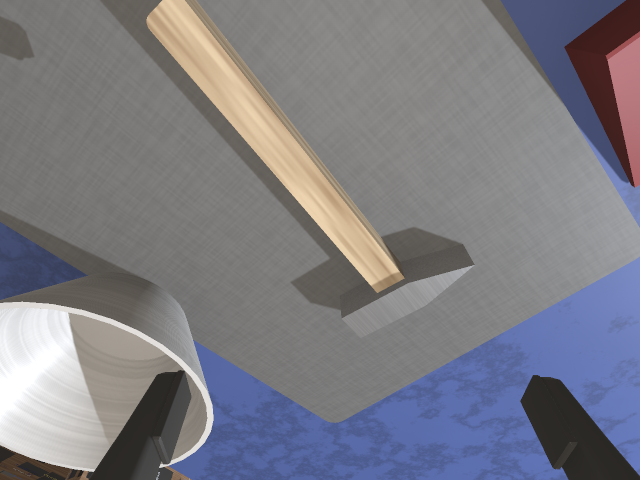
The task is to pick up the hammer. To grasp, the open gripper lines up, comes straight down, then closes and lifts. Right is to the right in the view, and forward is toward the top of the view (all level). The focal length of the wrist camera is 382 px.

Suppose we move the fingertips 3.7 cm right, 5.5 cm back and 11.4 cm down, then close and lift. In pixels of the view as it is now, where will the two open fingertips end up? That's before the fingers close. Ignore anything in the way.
(318, 282) and (477, 284)

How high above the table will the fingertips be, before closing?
0.7 cm

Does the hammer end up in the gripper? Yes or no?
Yes

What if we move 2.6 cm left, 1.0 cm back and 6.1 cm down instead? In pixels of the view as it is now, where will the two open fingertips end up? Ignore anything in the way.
(174, 279) and (398, 283)

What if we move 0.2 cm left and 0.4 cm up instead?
(177, 396) and (525, 400)

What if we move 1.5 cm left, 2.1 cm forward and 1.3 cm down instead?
(136, 299) and (473, 304)

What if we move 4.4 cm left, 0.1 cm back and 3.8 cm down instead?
(102, 298) and (362, 302)
